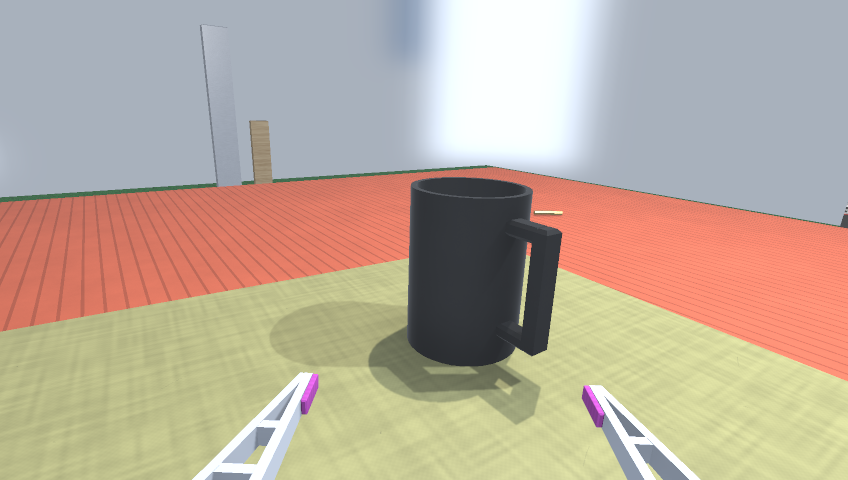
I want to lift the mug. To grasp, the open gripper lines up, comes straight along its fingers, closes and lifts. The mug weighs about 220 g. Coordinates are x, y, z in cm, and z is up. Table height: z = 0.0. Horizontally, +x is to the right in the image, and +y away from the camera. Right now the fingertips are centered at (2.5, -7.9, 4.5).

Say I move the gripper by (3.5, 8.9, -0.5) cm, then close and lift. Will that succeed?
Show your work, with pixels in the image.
Open fingertips: (414, 297) and (588, 304)
Their height above the table: 4.0 cm
Way in: clear.
The fingers overlap it by 2.5 cm from their tips.
Width at the pads: 6.1 cm
Once gripped, the pads press on it about 10° from head-on.
Weight: about 220 g
Center of mass: (471, 277)
The pads can hold that.
Answer: Yes
